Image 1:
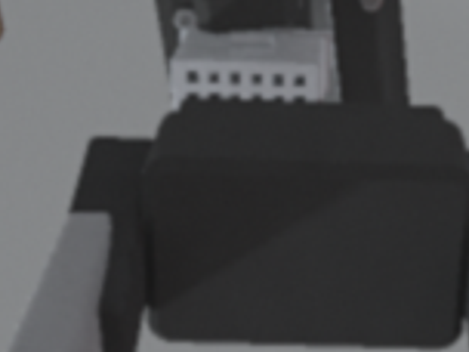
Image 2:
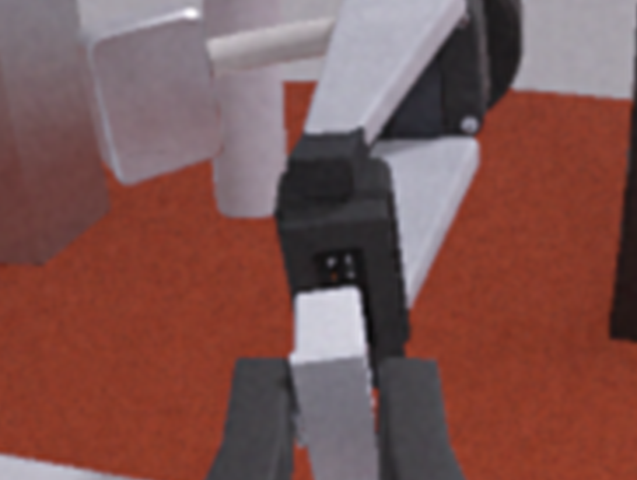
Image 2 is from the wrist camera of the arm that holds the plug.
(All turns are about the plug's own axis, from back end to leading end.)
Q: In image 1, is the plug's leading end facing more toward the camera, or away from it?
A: Toward
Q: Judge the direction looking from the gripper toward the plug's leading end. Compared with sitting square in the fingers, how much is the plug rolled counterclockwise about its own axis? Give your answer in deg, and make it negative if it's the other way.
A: 7
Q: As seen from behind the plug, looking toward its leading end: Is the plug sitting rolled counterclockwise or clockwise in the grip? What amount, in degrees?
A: 7° counterclockwise
